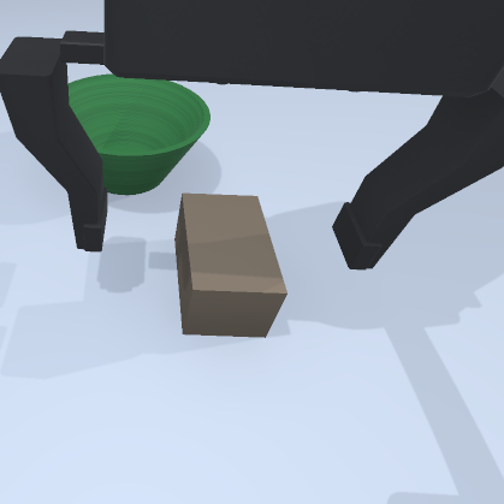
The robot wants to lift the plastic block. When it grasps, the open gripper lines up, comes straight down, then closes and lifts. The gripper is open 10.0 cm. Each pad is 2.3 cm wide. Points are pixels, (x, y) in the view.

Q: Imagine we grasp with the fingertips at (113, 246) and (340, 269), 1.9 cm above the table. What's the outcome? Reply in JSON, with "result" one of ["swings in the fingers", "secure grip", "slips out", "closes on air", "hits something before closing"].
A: {"result": "secure grip"}
